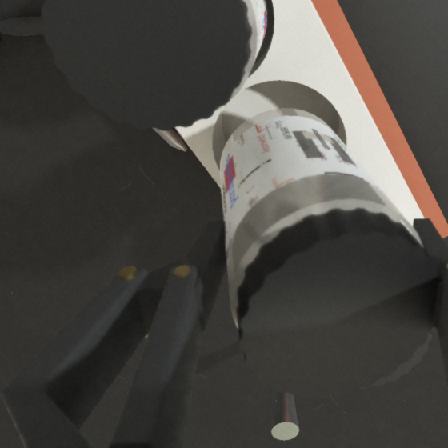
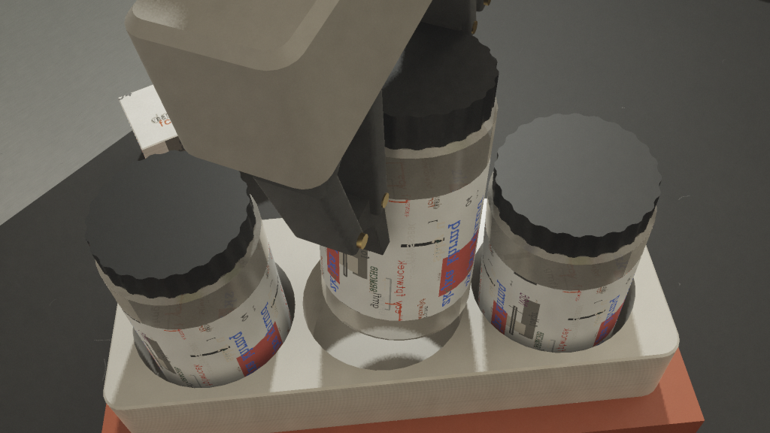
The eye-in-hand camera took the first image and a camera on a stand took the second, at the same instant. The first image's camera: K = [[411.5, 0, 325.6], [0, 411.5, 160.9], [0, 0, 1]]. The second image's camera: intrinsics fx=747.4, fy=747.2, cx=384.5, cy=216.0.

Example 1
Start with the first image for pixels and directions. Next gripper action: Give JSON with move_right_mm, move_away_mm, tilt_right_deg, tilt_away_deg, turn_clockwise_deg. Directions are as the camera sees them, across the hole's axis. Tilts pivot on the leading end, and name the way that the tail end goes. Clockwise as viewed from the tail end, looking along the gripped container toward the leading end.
{"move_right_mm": -1.3, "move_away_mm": -5.7, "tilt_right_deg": -10, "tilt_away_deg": 0, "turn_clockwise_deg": 0}
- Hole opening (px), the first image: [280, 146]
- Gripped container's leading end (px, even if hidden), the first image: [282, 166]
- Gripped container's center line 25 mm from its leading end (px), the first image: [292, 189]
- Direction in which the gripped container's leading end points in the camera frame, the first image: [-0.26, -0.39, 0.88]
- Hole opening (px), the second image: [383, 296]
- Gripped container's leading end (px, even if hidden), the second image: [395, 284]
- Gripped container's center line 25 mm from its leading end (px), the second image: [397, 241]
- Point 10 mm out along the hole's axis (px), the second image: [382, 283]
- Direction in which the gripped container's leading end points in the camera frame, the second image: [-0.03, 0.73, 0.69]
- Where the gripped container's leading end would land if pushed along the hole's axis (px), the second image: [396, 298]
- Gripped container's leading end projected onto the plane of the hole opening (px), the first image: [282, 157]

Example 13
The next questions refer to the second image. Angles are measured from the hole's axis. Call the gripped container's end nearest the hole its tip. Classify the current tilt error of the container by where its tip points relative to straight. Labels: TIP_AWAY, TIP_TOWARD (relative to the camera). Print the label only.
TIP_TOWARD
